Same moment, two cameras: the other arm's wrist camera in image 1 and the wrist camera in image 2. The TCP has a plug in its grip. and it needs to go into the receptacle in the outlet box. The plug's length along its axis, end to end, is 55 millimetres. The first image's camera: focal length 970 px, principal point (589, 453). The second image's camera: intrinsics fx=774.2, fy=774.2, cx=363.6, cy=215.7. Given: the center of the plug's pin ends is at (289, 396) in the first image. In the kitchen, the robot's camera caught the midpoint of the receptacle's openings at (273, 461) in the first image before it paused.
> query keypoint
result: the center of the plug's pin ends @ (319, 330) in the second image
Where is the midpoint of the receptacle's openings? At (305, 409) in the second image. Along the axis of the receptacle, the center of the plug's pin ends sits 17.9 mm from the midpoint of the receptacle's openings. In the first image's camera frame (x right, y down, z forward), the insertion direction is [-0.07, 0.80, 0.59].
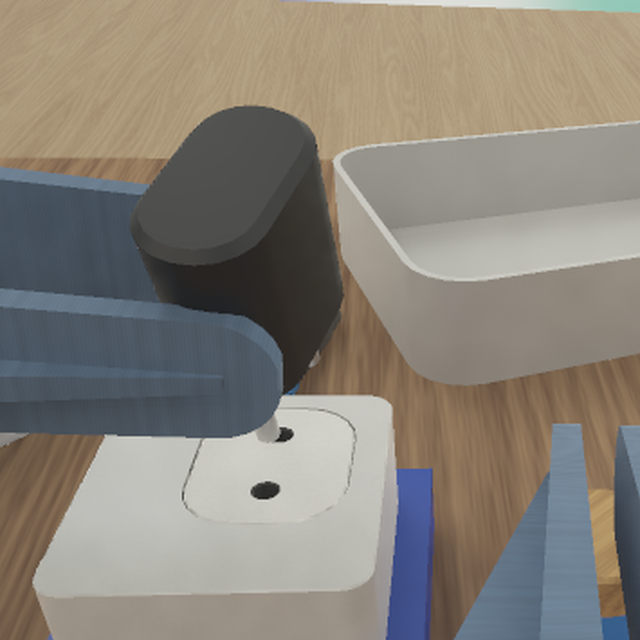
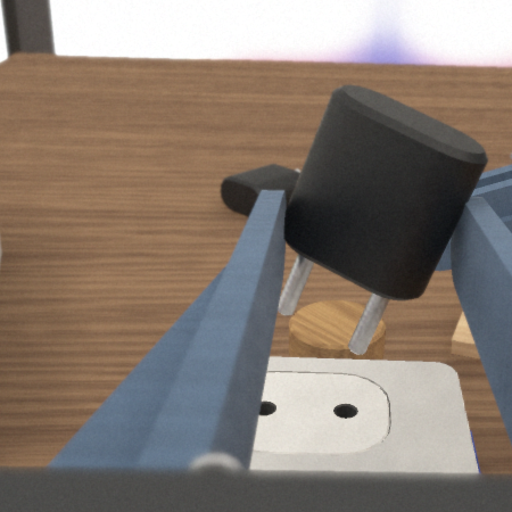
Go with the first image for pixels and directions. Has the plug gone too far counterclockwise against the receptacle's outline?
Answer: No
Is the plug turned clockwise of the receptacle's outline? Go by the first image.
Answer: Yes.
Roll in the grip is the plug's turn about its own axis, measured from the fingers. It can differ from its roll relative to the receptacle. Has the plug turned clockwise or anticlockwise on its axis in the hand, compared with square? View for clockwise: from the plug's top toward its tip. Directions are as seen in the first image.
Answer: Clockwise
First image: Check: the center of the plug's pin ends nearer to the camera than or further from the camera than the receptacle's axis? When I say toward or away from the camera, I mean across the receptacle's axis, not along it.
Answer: Nearer
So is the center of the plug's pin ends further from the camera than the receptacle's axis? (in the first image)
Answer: No
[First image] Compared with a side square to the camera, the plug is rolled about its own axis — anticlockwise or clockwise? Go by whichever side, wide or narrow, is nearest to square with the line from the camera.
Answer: Clockwise
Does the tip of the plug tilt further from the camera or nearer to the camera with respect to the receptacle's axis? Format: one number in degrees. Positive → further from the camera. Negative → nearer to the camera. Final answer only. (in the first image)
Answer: 19.0
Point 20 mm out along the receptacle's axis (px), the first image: (260, 379)
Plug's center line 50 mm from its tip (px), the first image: (231, 196)
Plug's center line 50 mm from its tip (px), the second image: (404, 137)
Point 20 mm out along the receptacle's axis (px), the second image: (306, 334)
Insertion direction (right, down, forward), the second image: [-0.04, 0.93, 0.36]
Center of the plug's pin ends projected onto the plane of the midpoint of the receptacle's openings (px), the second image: (318, 395)
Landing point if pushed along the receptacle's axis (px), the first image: (299, 469)
